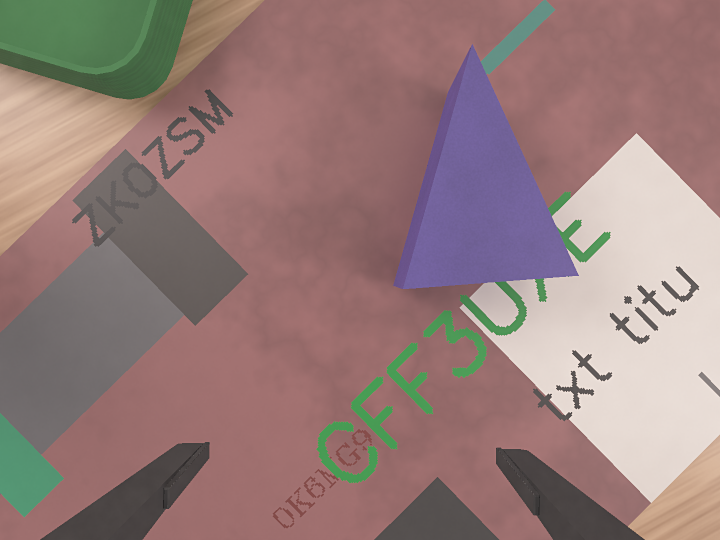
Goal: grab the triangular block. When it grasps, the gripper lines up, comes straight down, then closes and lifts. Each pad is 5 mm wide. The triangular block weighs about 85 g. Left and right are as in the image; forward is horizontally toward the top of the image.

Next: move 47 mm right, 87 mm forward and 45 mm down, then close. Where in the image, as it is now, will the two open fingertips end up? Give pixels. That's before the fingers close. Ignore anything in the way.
(374, 175) and (573, 180)

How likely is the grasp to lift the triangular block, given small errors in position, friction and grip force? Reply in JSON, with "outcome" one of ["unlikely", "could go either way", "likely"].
{"outcome": "likely"}

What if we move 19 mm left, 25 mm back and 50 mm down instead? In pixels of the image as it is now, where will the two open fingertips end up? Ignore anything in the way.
(208, 456) and (404, 459)

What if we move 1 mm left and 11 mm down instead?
(220, 433) and (479, 438)

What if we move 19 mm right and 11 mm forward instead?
(278, 408) and (563, 413)
